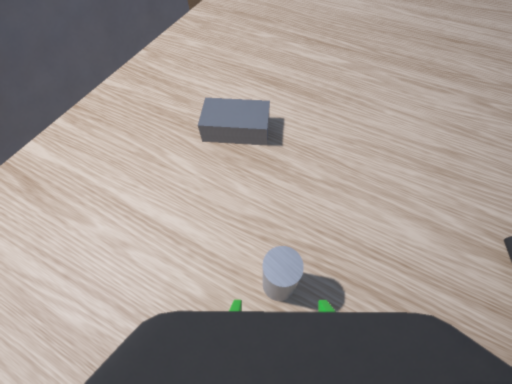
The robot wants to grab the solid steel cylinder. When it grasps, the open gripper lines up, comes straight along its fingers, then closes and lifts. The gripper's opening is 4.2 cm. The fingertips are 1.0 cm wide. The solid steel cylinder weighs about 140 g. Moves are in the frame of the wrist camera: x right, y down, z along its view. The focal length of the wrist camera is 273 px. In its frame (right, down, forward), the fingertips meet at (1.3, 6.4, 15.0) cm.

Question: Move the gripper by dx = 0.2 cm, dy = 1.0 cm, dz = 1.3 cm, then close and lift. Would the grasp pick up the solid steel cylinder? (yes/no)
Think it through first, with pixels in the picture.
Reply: Open fingertips: (247, 315) and (317, 316)
Their height above the table: 1.5 cm
Way in: clear.
Between the pads: nothing. They close 0.7 cm to the side of it.
Answer: no

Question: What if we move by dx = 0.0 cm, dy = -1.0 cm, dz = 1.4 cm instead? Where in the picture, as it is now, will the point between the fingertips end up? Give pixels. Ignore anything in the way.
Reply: (278, 281)

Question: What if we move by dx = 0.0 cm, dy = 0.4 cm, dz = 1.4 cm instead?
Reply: (278, 306)
